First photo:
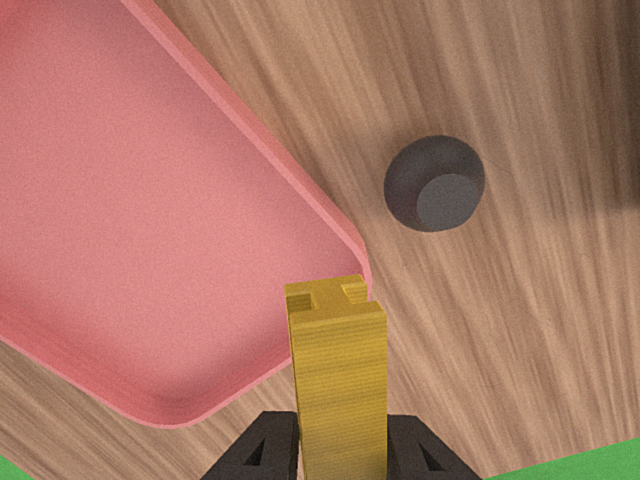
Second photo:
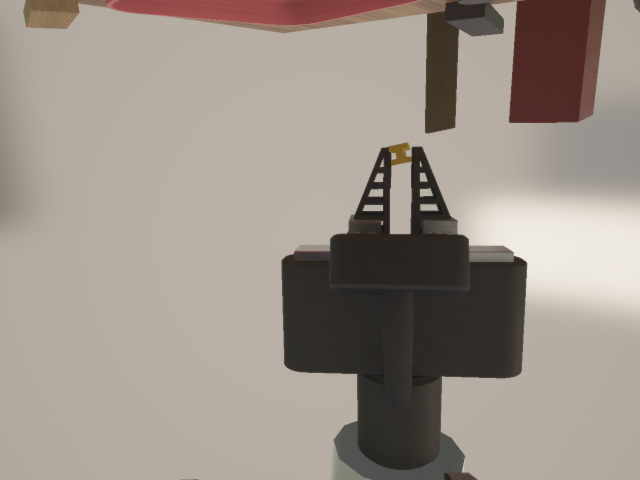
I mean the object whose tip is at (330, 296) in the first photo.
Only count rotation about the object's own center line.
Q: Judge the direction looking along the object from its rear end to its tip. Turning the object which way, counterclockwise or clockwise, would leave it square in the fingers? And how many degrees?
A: counterclockwise, 11°

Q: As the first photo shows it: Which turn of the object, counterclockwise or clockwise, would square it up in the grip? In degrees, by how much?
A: clockwise, 11°

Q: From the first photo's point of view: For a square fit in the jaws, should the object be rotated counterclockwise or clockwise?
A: clockwise

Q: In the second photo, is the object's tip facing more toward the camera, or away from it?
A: toward

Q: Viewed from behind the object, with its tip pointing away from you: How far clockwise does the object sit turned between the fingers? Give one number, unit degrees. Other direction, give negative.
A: 11
